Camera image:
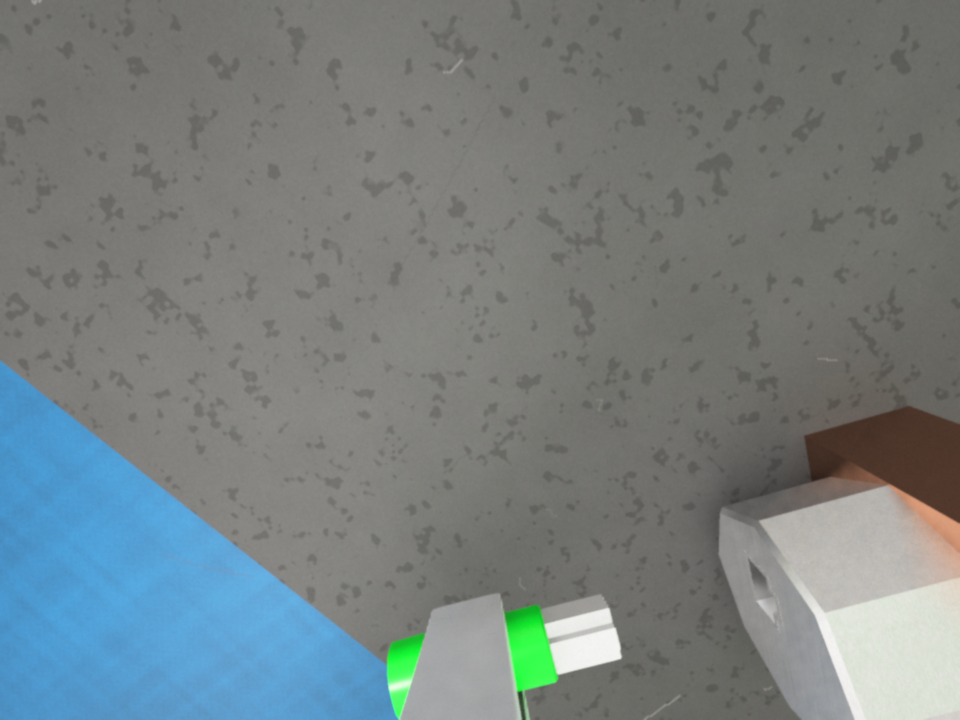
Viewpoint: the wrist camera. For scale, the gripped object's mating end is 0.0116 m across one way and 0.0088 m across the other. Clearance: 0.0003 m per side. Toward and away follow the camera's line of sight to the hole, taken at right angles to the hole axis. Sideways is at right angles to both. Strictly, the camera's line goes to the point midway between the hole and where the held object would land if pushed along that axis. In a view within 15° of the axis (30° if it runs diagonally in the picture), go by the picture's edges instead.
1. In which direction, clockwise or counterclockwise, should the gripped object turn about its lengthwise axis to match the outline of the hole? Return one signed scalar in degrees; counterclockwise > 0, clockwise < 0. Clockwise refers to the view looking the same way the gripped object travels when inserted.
-13
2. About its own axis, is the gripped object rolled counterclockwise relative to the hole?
Yes
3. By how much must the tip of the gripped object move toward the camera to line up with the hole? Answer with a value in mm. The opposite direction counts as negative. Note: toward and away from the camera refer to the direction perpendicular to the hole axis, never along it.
1
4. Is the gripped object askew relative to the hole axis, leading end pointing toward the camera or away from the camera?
Away
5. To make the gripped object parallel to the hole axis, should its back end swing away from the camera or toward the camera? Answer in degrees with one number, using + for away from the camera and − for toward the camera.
4
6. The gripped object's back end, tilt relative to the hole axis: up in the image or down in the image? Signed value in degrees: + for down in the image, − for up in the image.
-1
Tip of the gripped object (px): x=611, y=625
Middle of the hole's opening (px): x=761, y=589
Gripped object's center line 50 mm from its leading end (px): x=401, y=678
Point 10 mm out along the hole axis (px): x=717, y=601
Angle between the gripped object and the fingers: 90 deg
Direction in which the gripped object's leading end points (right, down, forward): [0.97, -0.24, 0.00]
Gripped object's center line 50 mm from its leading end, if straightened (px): x=405, y=680
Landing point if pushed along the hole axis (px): x=757, y=585
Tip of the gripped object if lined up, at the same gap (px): x=613, y=629
